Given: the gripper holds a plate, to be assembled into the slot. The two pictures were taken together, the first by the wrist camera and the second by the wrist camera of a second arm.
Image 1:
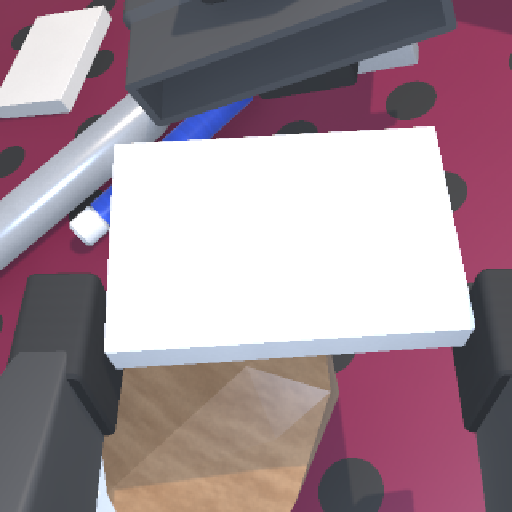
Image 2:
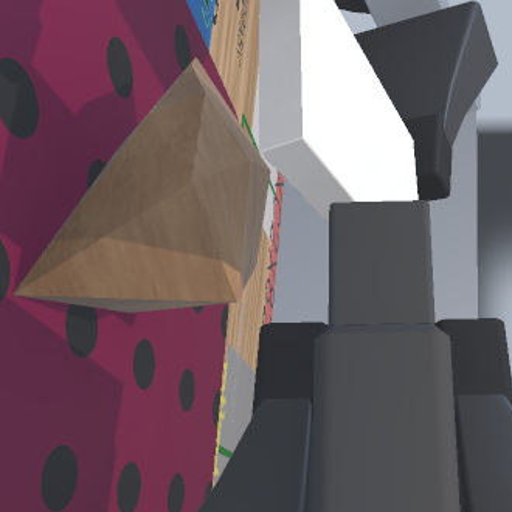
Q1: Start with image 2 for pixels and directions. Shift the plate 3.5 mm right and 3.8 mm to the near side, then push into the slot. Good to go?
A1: Not yet. Swing the plate's rear end 2.1° right, pivoting on its leading end. Roll it 21.6° counterclockwise, as seen from its rear end. Then make that move, and slide it straight in.
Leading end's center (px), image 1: (275, 147)
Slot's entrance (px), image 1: (284, 58)
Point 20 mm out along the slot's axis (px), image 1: (289, 151)
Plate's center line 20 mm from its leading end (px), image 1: (283, 253)
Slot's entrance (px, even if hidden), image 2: (381, 305)
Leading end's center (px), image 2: (358, 232)
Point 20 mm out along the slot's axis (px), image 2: (379, 195)
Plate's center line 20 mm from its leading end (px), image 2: (353, 134)
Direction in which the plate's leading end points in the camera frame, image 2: [0.05, 0.95, -0.31]
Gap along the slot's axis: 15.2 mm
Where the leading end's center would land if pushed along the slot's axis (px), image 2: (359, 315)
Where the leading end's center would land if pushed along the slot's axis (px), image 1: (272, 79)
